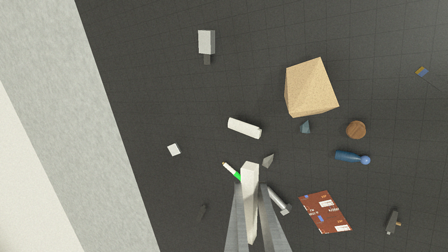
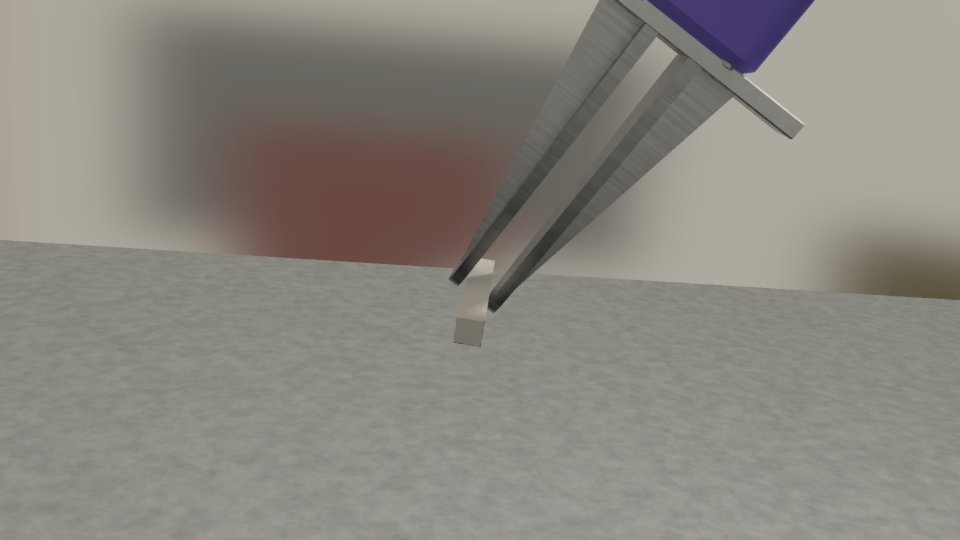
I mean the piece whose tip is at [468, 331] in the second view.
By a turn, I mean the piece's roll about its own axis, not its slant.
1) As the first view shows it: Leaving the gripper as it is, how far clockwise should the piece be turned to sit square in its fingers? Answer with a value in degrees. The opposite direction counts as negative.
-28

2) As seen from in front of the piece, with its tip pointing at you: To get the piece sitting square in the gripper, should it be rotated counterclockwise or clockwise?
Clockwise

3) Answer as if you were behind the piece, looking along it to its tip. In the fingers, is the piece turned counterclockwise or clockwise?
Clockwise

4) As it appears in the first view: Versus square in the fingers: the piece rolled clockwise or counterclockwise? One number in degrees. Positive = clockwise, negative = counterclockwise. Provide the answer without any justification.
28
